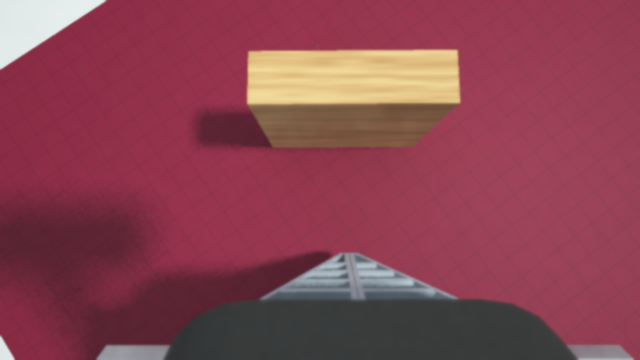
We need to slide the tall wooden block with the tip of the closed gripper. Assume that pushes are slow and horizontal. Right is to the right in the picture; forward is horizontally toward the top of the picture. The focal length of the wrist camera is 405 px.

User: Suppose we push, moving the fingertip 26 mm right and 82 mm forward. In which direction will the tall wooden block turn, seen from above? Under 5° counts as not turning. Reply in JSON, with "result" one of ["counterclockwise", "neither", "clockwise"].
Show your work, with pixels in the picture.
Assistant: The push goes from (348, 272) to (409, 66).
In the picture, it goes mostly up.
The center of mass is at (346, 108). Projected to the push's height, it's at (344, 120).
The push's line passes right of the center of mass.
Pushing up, right of the center of mass, turns it counterclockwise.
Answer: {"result": "counterclockwise"}
